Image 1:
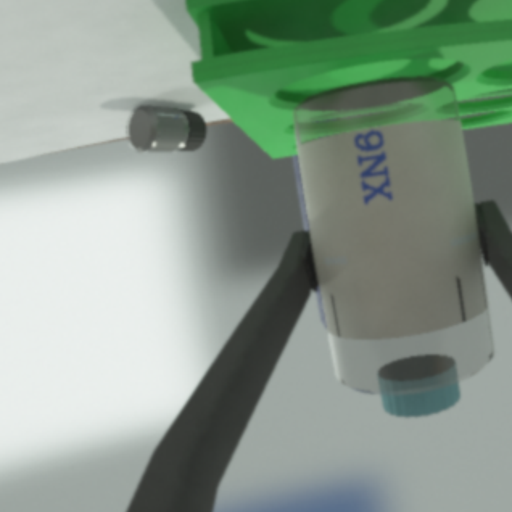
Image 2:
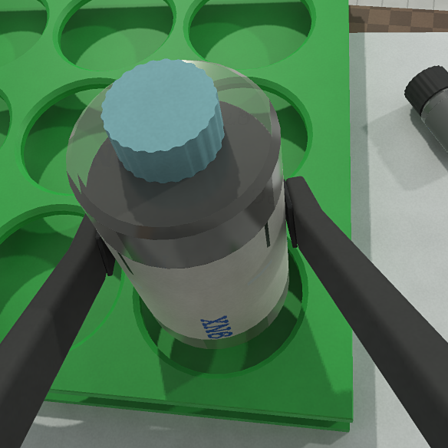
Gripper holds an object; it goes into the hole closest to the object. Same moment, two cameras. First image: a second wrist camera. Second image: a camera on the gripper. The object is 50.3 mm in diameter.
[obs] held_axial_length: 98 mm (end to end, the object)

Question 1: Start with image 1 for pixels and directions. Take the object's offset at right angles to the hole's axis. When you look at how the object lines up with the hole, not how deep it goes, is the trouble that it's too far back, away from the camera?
Yes
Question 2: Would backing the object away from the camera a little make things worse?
Yes
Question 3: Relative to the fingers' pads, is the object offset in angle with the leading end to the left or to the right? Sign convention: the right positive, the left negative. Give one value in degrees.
0
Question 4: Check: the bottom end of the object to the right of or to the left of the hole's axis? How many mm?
right, 0.4 mm
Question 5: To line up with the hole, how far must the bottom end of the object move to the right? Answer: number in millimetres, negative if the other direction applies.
-0.4
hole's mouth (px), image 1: (370,87)
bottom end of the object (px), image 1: (372,95)
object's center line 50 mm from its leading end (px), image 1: (398,256)
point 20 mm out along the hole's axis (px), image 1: (380,152)
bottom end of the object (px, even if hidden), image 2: (216,278)
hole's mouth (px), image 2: (218,287)
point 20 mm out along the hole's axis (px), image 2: (210,264)
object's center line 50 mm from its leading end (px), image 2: (194,210)
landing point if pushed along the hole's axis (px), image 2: (217,280)
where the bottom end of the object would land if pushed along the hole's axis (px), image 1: (371,89)
